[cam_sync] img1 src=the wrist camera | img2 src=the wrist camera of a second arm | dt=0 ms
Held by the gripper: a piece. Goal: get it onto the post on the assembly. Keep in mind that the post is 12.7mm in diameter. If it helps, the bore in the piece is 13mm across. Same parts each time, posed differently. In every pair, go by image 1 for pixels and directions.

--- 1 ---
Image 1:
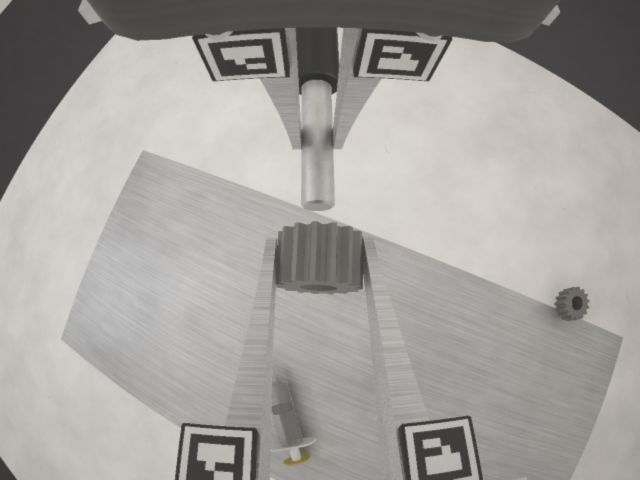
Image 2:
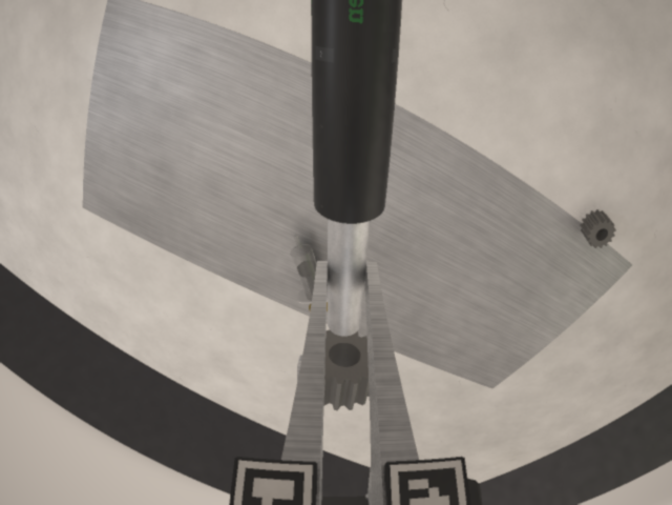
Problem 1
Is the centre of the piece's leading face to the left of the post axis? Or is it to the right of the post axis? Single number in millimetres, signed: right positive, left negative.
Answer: +1
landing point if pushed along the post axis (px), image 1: [320, 203]
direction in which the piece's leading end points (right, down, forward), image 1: [0.04, -0.96, 0.28]

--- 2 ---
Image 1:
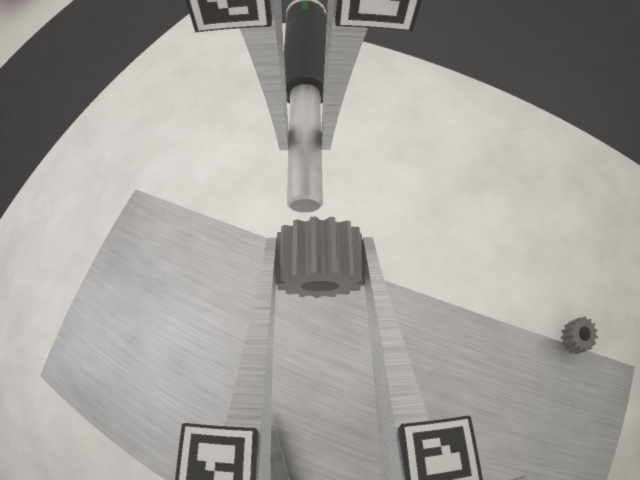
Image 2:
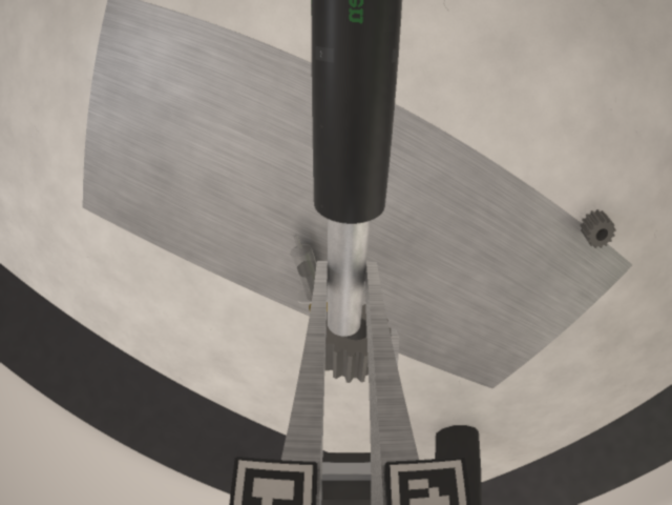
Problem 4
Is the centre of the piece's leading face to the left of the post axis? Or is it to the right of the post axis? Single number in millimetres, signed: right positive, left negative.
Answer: +5
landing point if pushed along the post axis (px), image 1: [318, 212]
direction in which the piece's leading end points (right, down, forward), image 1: [-0.01, -0.92, 0.40]

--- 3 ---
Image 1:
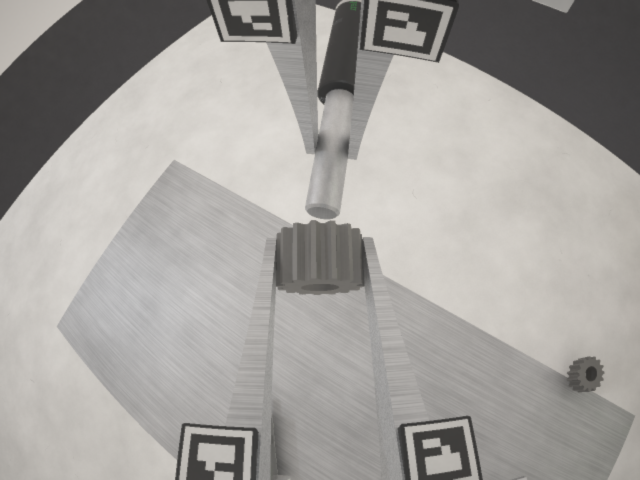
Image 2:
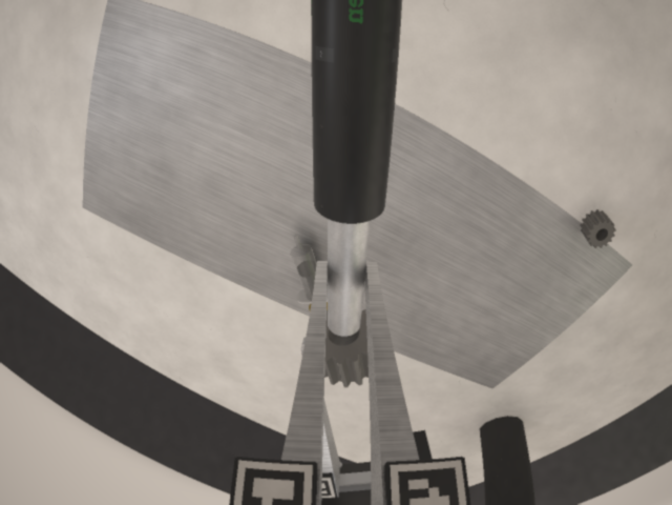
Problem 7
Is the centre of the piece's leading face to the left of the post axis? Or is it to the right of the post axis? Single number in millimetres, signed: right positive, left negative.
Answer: 0
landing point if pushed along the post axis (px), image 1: [322, 215]
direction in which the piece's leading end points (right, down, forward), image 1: [-0.01, -0.95, 0.31]
